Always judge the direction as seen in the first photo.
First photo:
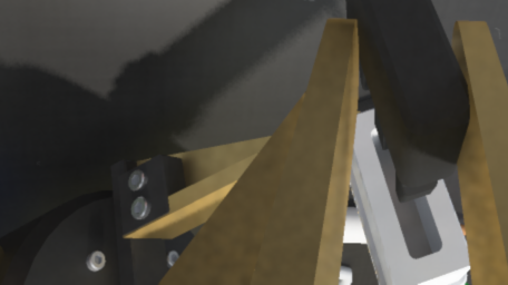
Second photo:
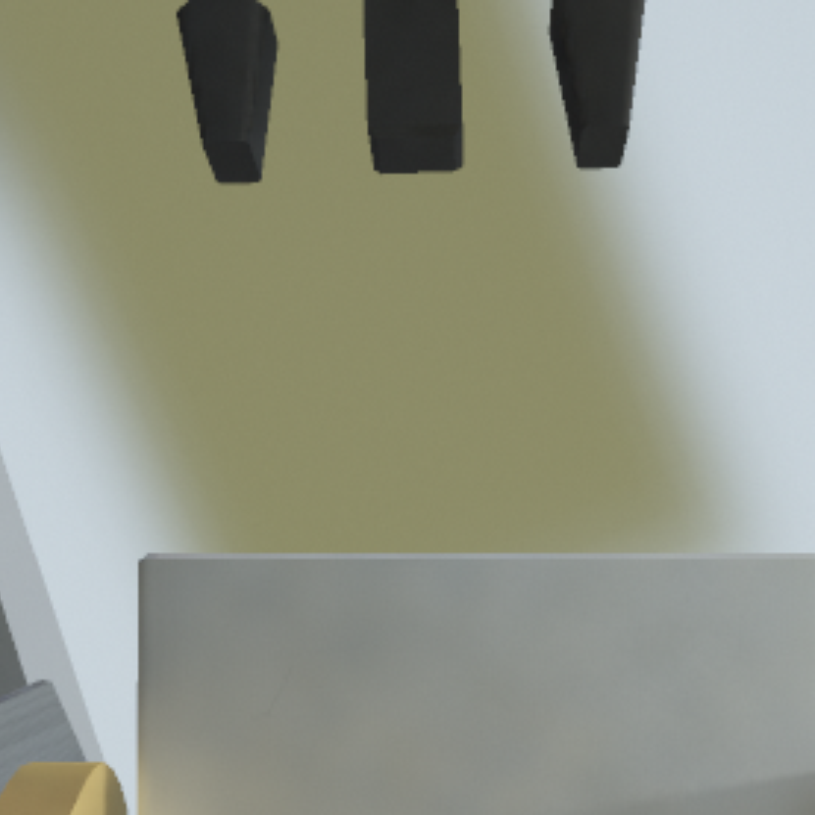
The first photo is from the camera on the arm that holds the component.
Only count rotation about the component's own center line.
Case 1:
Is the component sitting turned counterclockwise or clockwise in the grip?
Counterclockwise
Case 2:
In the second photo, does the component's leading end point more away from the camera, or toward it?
Toward
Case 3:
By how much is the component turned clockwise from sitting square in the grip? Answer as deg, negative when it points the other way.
-19
